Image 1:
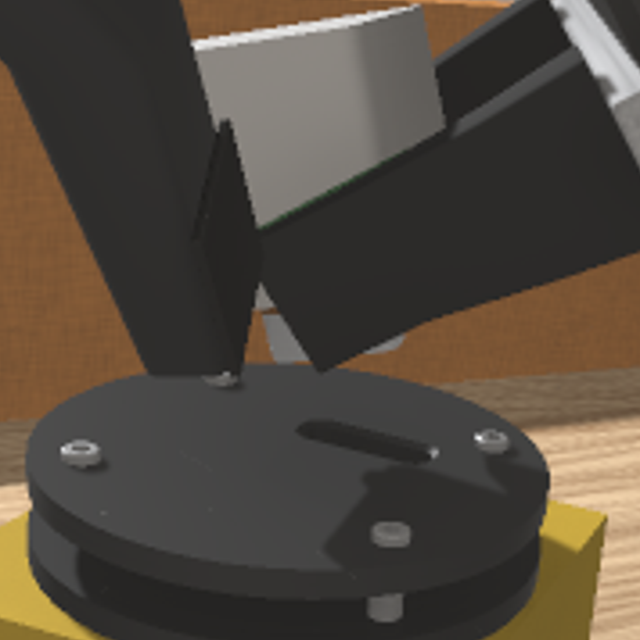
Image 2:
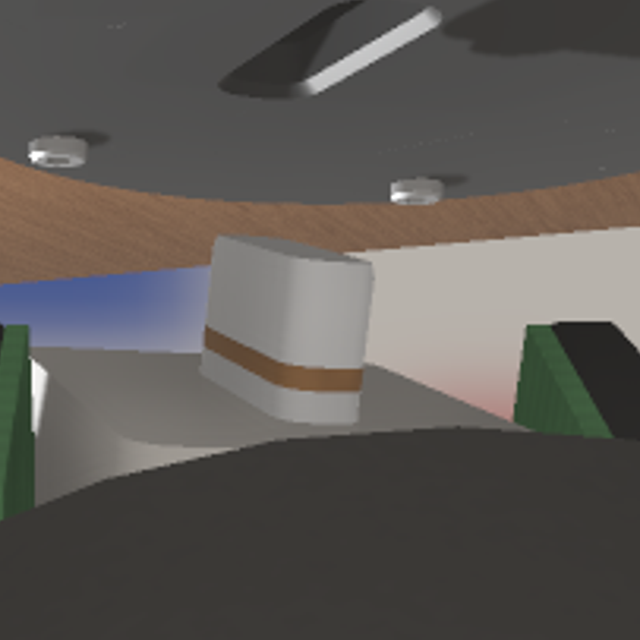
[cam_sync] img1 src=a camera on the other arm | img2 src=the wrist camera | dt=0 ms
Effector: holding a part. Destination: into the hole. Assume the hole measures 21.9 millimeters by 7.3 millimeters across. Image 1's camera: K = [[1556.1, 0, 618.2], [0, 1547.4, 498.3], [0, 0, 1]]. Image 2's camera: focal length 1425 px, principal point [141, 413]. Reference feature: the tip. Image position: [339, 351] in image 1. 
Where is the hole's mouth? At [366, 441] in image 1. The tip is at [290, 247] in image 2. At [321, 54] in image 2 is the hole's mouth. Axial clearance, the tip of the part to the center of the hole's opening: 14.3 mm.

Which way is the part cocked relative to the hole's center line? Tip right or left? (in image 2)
right
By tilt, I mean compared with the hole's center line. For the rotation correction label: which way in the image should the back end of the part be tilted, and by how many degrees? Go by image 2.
Right, 7°
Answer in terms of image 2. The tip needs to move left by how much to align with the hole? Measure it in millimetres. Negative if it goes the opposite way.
-2.7
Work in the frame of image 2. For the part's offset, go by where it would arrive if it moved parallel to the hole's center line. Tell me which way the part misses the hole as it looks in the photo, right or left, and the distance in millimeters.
Left, 2.7 millimeters
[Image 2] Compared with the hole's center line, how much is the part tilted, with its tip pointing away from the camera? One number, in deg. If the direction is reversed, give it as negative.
-16
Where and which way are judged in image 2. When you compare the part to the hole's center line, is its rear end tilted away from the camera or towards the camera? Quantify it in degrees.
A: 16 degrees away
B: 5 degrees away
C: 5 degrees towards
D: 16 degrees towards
A
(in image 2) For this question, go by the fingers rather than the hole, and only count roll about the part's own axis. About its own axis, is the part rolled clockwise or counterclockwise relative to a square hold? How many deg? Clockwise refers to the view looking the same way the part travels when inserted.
clockwise, 16 degrees
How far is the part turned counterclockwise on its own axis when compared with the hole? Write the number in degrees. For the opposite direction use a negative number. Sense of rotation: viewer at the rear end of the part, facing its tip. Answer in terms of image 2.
6
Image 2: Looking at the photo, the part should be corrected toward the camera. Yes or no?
Yes
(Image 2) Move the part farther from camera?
No
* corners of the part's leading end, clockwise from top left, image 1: [272, 364], [287, 351], [406, 339], [393, 351]
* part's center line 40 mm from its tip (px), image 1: [282, 99]
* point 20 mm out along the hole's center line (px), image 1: [375, 325]
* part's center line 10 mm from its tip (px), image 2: [276, 368]
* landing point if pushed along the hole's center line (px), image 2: [288, 76]
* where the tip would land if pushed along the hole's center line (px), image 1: [334, 433]
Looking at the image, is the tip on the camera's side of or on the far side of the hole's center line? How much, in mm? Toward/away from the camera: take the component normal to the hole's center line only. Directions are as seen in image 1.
far side, 2.1 mm
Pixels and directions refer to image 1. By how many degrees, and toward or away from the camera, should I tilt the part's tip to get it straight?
6 degrees, away from the camera.
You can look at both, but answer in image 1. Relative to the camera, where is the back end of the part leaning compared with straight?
Away from the camera
